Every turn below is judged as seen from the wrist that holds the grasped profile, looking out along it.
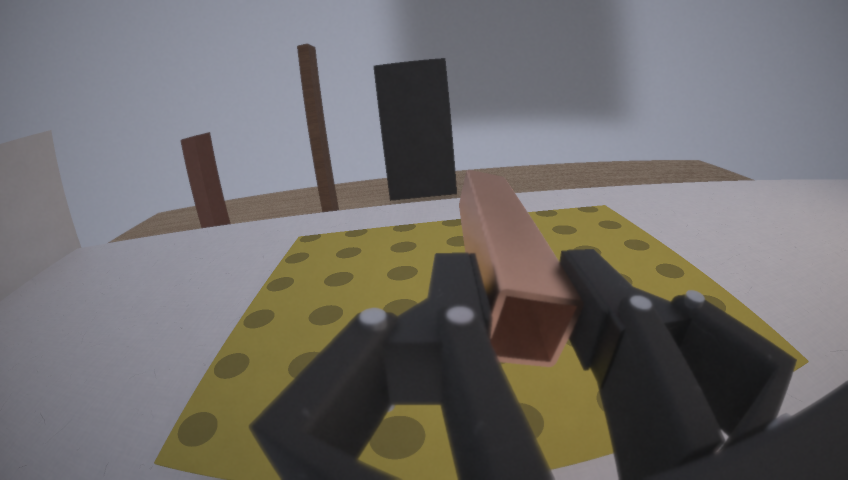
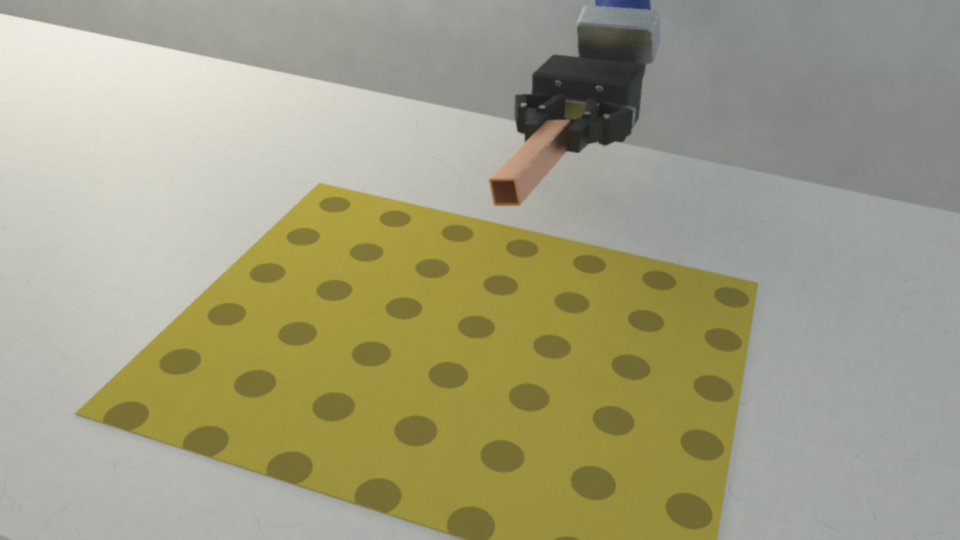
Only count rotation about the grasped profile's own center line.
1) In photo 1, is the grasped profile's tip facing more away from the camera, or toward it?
Away

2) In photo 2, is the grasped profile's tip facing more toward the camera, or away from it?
Toward

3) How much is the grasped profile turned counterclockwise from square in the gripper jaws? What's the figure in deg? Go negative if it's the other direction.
-11
